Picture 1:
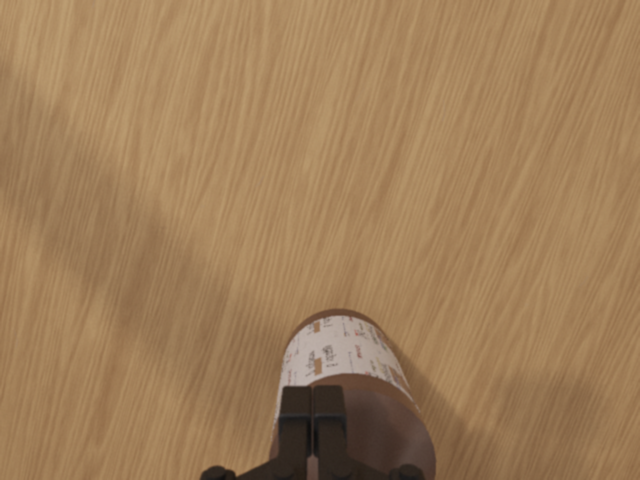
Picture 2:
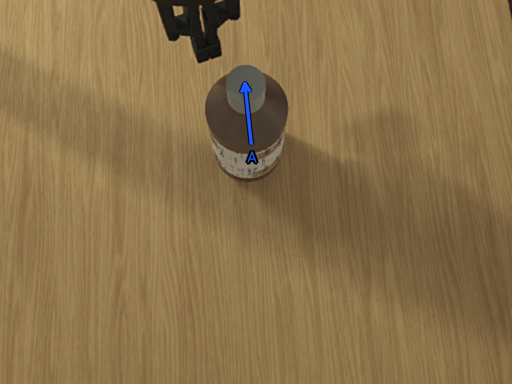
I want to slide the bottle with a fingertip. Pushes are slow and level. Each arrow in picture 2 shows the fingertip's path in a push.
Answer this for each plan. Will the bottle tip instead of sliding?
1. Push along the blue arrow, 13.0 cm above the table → Yes.
